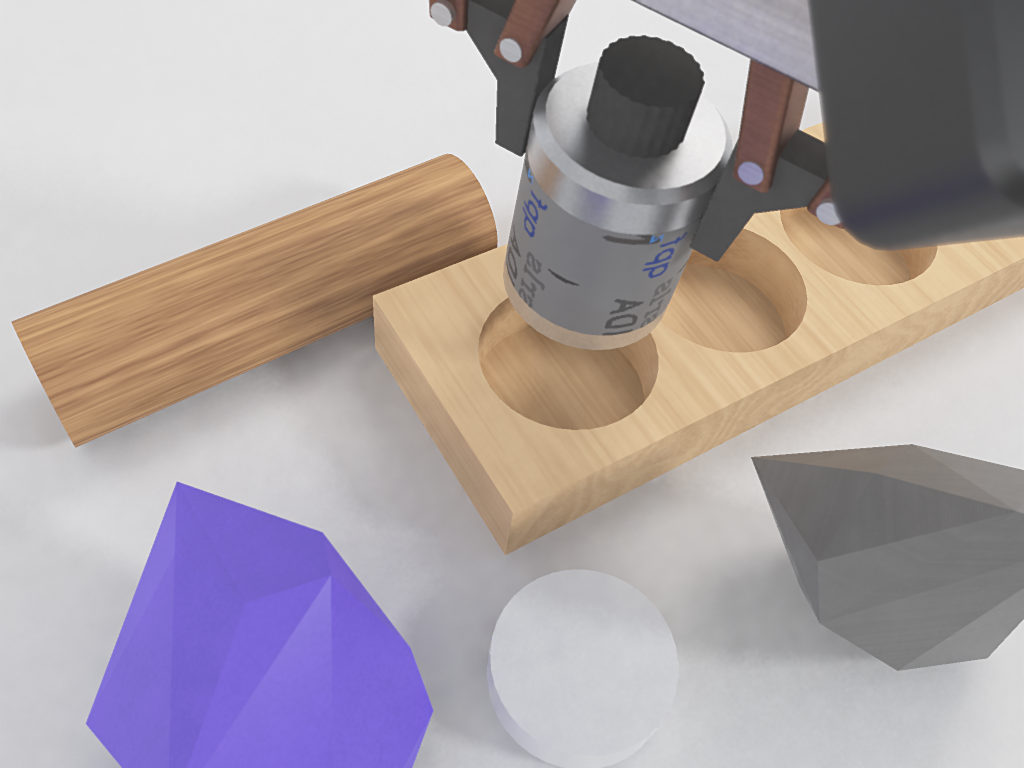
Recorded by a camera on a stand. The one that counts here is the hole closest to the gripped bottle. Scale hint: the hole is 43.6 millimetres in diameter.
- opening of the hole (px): (568, 352)
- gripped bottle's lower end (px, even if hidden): (584, 286)
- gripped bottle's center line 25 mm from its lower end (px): (607, 212)
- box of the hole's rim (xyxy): [478, 283, 658, 429]
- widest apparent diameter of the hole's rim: 181 px
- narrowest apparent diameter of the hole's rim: 144 px
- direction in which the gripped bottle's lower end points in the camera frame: [-0.13, 0.54, 0.83]
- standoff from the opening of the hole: 15.2 mm
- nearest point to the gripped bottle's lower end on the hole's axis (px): (577, 312)
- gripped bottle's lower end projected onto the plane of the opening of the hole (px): (575, 326)
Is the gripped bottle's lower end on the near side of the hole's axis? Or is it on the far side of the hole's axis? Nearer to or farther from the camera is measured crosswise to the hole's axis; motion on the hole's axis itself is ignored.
far side
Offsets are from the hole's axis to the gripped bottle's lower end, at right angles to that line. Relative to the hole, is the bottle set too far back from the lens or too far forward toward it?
Too far back from the lens, 8.3 mm.
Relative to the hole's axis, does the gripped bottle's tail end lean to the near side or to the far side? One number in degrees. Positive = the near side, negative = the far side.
1
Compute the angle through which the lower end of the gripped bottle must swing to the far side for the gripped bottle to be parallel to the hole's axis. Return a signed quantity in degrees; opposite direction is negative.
-1
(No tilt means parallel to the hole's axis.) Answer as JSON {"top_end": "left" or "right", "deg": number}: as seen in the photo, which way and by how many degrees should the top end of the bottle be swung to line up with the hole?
{"top_end": "left", "deg": 3}
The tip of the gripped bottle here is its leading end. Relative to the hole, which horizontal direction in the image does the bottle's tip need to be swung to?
Right
